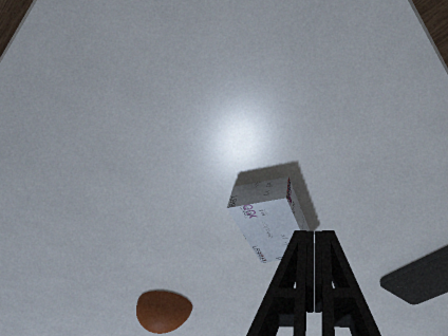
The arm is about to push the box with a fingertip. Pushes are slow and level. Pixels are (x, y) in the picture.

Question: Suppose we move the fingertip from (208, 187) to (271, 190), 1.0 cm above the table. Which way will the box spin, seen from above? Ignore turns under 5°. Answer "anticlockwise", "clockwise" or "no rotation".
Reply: clockwise
